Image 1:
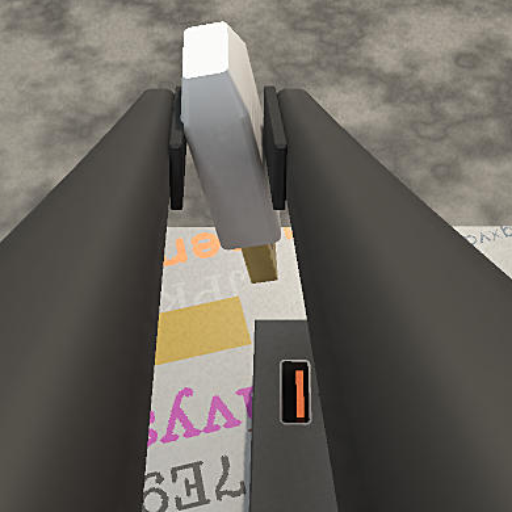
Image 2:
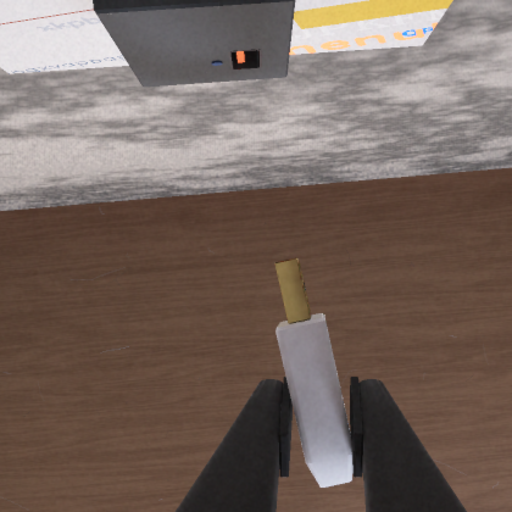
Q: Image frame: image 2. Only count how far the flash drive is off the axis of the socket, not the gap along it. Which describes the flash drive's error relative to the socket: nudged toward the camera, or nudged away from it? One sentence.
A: It's nudged away from the camera.

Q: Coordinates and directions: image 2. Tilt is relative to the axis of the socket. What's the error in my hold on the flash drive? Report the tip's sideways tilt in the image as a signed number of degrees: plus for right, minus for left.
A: -8°

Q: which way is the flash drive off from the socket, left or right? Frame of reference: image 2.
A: right

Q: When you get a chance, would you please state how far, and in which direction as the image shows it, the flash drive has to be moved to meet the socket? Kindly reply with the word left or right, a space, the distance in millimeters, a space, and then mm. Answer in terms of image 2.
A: left 4.5 mm
